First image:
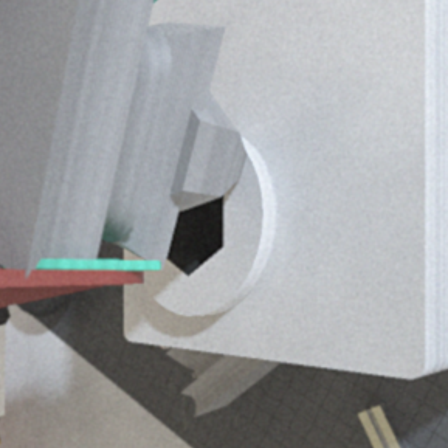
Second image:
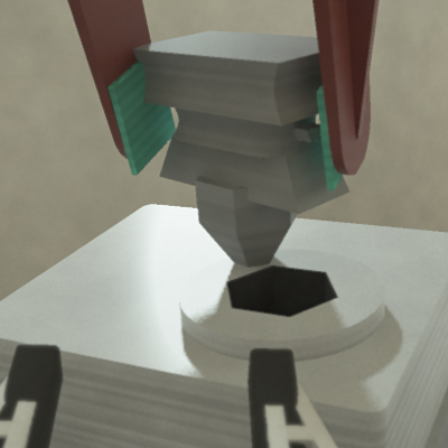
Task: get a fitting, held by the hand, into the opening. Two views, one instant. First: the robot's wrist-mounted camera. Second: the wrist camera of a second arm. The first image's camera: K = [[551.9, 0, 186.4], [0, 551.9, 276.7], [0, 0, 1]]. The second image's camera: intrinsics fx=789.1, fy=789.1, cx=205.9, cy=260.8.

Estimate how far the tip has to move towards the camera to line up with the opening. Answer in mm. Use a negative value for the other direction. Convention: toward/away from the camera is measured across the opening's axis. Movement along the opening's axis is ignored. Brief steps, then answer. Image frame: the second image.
The second image: tip at (253, 258), opening at (280, 289)
The first image: tip at (229, 161), opening at (188, 221)
Let g be the gap along the axis, d the offset away from the second image's camera, and s the offset to the right in the second image
s ≈ -6.2 mm
In the second image it looks 8.3 mm out along the axis: 0.9 g + 0.44 d + 0.01 s = 8.3
In the first image it looks -8.5 mm out along the axis: 0.72 g - 0.59 d - 0.37 s = -8.5
Solving: g = 0.2 mm, d = 18.6 mm
Answer: 18.6

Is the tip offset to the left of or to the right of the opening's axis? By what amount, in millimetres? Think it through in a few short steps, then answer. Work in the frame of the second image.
Tip at (253, 258), opening at (280, 289)
Gap along the axis ≈ 0.2 mm
Pushed straight in, it lands at (253, 259)
Its miss has a component of 24.8 px to the left
Scale that way ≈ 3.99 px/mm
Offset = 24.8 / 3.99 = 6.2 mm
Answer: Left, 6.2 mm

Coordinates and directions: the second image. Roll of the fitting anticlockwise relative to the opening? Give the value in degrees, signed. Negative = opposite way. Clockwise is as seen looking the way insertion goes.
-21

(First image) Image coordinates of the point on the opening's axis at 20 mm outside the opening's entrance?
(126, 215)

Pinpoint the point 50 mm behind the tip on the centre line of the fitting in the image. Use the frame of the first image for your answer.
(40, 118)

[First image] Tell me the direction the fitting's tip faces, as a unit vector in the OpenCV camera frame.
[0.72, 0.00, 0.69]

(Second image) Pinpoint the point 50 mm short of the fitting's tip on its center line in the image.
(241, 66)

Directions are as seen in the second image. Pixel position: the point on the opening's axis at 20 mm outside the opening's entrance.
(276, 211)

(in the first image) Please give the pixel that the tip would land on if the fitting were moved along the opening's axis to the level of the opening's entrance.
(230, 161)
